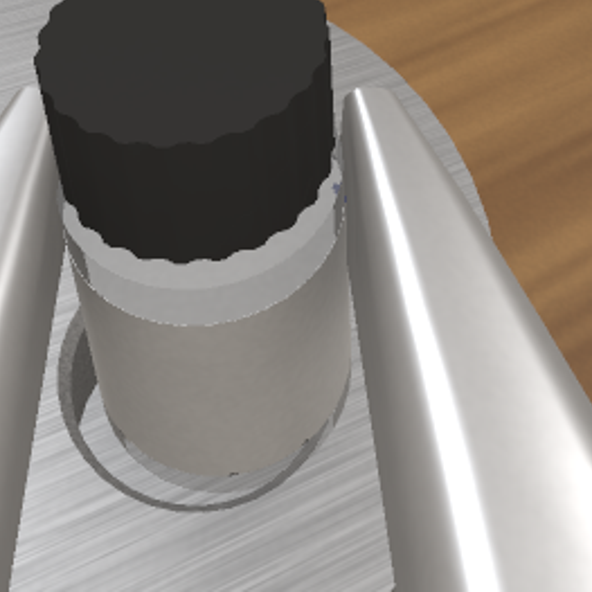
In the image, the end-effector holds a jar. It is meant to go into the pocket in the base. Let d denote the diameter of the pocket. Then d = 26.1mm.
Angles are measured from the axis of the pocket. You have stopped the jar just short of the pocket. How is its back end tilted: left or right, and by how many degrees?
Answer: Left, 6°
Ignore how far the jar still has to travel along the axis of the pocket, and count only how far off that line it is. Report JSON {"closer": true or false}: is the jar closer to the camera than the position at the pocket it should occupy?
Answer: {"closer": true}
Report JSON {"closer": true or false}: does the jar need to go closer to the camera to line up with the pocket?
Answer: {"closer": false}
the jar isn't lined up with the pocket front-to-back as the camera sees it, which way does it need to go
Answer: back, away from the camera
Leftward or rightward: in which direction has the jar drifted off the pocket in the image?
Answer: Rightward
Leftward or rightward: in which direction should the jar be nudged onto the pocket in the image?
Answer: Leftward
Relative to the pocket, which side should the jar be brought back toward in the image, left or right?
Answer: Left
